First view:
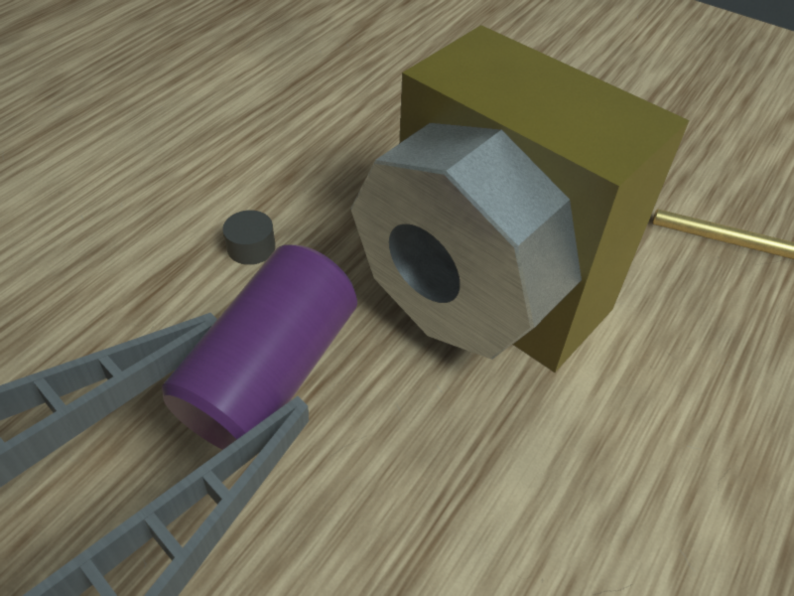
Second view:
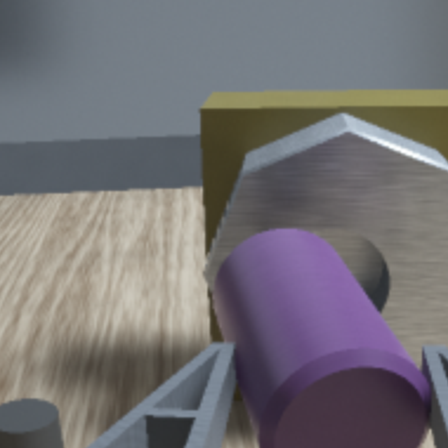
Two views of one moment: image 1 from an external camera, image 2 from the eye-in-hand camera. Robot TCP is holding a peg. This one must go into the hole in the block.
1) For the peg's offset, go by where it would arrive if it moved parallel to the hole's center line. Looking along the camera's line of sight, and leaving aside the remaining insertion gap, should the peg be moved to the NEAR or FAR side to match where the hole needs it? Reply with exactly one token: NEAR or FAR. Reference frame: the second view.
FAR

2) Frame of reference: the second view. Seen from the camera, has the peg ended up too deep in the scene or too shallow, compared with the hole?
Too shallow

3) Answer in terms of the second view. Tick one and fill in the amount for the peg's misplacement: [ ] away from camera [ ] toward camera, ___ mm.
Toward camera, 12 mm

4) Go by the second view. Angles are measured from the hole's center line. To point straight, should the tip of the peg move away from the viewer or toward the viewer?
away

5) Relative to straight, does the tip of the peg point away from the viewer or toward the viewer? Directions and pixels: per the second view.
toward

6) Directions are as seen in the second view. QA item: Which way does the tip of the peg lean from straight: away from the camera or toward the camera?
The tip leans 7° toward the camera.

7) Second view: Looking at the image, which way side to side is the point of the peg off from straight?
Left

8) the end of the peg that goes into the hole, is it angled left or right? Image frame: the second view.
left

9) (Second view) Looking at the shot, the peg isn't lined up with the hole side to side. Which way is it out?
Left
